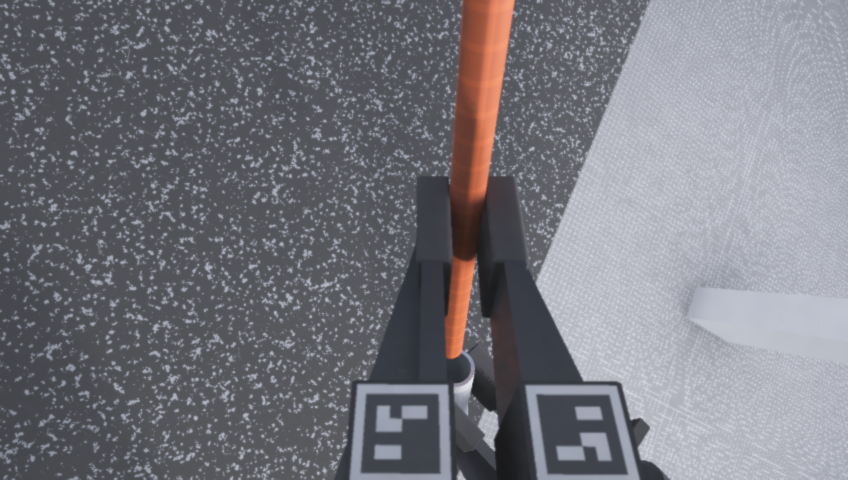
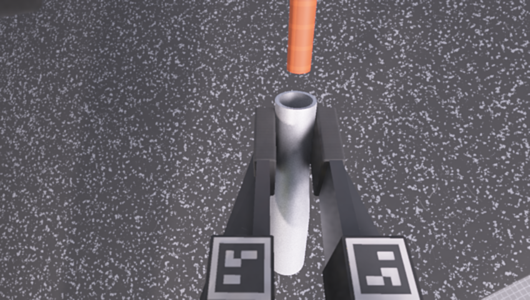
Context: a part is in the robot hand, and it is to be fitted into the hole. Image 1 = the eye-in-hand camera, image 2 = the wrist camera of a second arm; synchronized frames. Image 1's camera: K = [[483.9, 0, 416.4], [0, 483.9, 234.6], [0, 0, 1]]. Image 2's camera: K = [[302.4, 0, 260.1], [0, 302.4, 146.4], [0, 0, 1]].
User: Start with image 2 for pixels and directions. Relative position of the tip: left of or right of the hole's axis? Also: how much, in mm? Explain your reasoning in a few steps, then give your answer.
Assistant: Tip at (298, 69), hole at (295, 100)
Gap along the axis ≈ 10.8 mm
Pushed straight in, it lands at (296, 96)
Its miss has a component of 0.6 px right
Scale that way ≈ 2.64 px/mm
Offset = 0.6 / 2.64 = 0.2 mm
Final answer: right, 0.2 mm
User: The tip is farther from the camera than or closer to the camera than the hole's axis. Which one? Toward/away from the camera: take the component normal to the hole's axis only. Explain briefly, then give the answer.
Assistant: Image 2: tip at (298, 69), hole at (295, 100)
Image 1: tip at (450, 347), hole at (454, 367)
Let g be the gap along the axis, d the offset away from image 2's camera, and s the offset to the right in image 2
s ≈ 0.2 mm
In image 2 it looks 11.1 mm out along the axis: 0.89 g + 0.45 d = 11.1
In image 1 it looks -2.3 mm across the axis (right is positive): -0.76 d + 0.65 s = -2.3
Solving: g = 10.9 mm, d = 3.2 mm
Final answer: farther
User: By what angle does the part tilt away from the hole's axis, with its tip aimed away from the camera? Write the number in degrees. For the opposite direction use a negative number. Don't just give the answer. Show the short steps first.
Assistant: Tip at (298, 69)
20 mm back along its center line: (302, 9)
If it were straight, that would be at (302, 9)
The difference has a component of 0.0 px farther from the camera
At about 0.67 px/mm, that's 0.0 / 0.67 = 0.0 mm
Its tail end leans asin(0.0 / 20) = 0° that way
Final answer: 0
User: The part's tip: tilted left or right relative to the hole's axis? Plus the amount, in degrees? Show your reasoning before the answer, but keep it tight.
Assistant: Tip at (298, 69)
20 mm back along its center line: (302, 9)
If it were straight, that would be at (302, 9)
The difference has a component of 0.3 px right
At about 3.1 px/mm, that's 0.3 / 3.1 = 0.1 mm
Its tail end leans asin(0.1 / 20) = 0° that way
Final answer: 0°
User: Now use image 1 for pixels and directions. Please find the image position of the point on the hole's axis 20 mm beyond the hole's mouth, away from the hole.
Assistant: (457, 342)
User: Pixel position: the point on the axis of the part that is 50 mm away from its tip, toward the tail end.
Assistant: (458, 267)
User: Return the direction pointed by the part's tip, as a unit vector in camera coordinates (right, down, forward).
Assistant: [0.00, 0.64, 0.77]
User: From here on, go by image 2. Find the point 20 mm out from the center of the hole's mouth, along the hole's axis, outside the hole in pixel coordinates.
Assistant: (299, 46)
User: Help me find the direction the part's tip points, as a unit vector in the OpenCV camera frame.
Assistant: [0.01, 0.81, 0.58]
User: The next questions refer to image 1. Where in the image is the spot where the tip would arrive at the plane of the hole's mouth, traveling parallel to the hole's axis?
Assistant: (448, 360)
